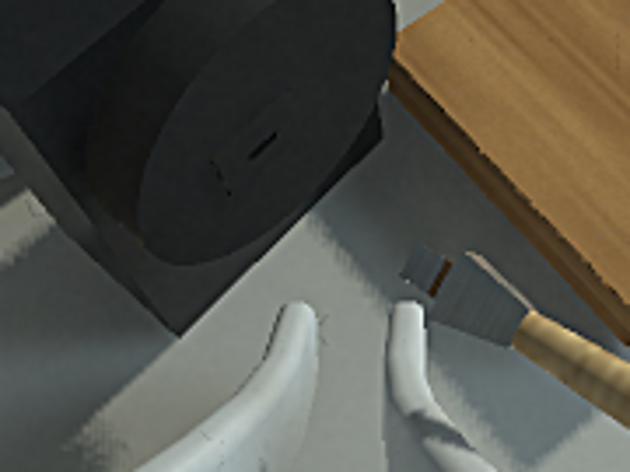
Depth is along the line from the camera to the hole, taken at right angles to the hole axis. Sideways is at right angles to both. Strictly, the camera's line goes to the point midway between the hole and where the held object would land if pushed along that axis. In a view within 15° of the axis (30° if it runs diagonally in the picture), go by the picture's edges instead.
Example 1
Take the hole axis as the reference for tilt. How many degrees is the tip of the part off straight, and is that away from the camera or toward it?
8°, away from the camera

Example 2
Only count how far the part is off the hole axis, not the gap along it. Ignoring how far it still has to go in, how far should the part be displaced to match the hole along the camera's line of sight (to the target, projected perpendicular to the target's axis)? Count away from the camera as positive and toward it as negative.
+1.7 mm

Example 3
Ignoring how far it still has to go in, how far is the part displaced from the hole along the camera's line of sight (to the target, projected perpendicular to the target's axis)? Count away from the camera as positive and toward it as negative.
-1.7 mm

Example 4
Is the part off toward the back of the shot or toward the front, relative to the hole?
Toward the front

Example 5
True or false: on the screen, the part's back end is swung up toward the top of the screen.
True

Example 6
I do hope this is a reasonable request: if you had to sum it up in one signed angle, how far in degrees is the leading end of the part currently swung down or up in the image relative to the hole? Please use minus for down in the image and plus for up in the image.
-6°
